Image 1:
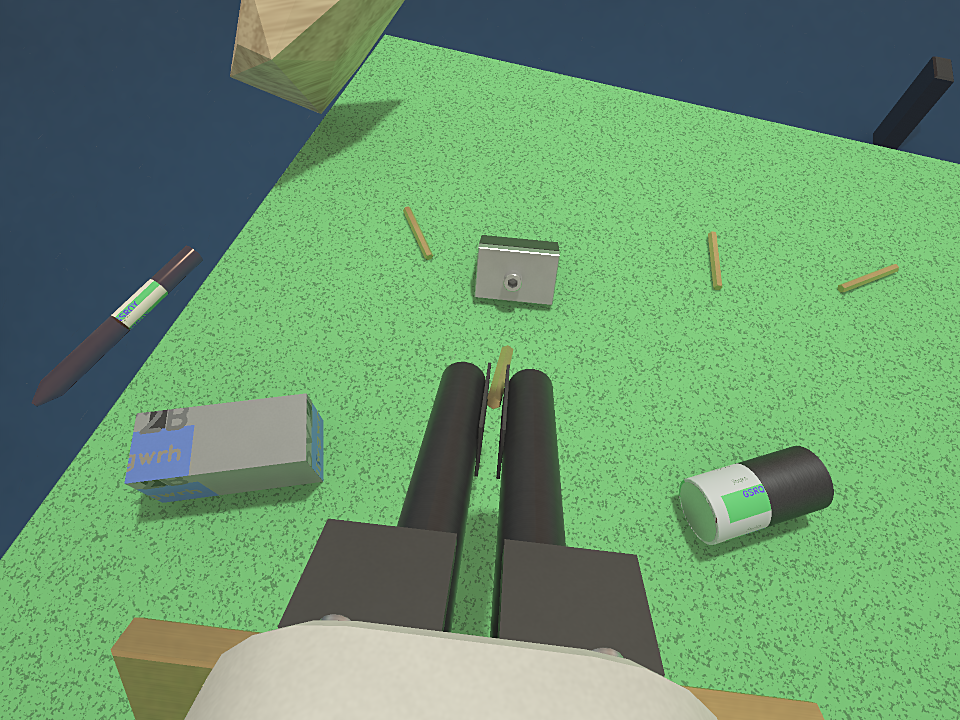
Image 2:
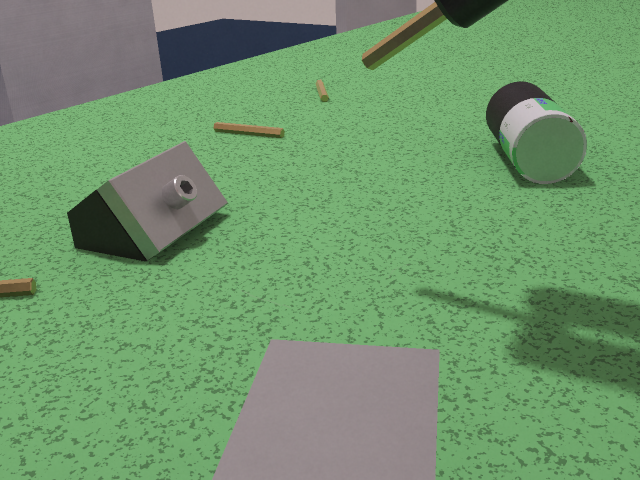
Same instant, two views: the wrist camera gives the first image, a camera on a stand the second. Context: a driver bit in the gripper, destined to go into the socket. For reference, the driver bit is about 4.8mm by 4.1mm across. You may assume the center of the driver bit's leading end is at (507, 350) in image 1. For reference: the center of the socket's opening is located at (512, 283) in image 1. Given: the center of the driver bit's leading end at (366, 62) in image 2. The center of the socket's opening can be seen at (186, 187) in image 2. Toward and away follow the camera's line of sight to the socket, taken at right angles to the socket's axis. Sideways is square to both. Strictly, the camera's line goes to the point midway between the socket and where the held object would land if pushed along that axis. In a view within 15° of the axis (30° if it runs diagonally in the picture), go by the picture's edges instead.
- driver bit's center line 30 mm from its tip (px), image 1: (496, 392)
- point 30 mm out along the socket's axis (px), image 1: (510, 305)
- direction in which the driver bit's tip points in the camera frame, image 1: [0.16, -0.44, 0.88]
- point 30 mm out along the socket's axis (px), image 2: (251, 141)
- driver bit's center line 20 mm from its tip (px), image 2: (430, 17)
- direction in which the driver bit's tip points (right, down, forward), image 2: [-0.69, 0.36, 0.63]
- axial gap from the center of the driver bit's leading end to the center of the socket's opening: 73 mm
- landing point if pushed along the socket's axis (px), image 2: (188, 189)
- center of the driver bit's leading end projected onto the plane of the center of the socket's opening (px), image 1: (512, 284)
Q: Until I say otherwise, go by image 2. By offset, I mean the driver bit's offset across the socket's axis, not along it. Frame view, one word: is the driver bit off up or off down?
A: down
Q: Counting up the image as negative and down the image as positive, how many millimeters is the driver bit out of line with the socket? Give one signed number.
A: +1 mm
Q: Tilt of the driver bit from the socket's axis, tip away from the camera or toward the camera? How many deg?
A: away, 4 degrees
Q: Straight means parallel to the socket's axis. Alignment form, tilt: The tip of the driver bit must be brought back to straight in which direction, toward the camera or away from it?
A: The tip must be brought back 4° toward the camera.
